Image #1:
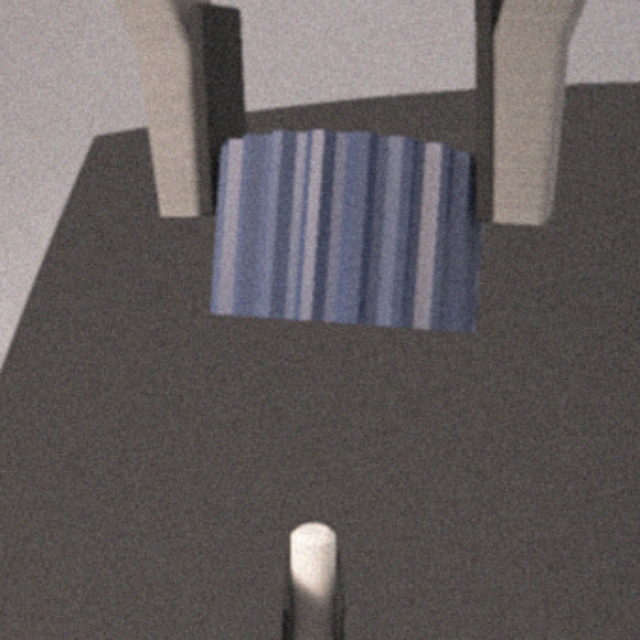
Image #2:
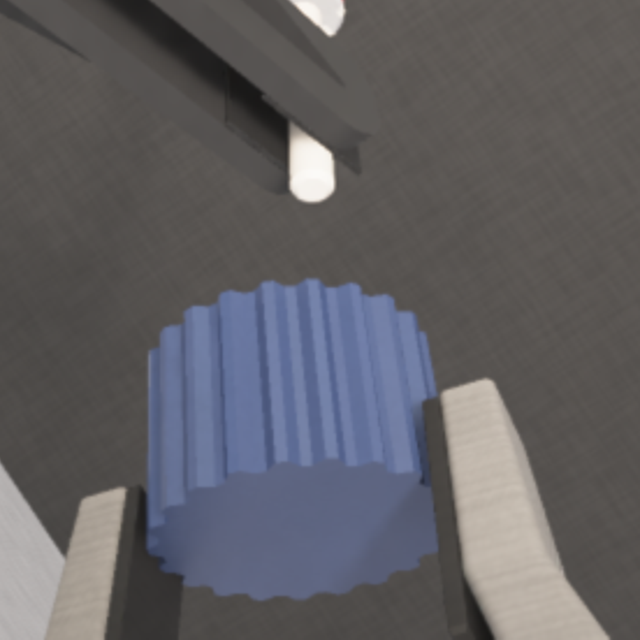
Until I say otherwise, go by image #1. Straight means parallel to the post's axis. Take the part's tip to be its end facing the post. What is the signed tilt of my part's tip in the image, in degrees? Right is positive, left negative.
-3.8°

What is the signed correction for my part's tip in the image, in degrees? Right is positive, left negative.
3.8°

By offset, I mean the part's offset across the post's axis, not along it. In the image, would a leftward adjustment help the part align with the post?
Yes

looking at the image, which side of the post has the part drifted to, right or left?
right

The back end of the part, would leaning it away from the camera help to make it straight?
No

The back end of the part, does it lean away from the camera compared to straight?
Yes

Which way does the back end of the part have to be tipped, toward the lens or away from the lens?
Toward the lens

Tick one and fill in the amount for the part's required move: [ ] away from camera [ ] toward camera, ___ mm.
Away from camera, 1.7 mm

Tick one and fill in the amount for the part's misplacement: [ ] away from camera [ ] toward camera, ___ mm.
Toward camera, 1.7 mm

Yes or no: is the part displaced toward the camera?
Yes
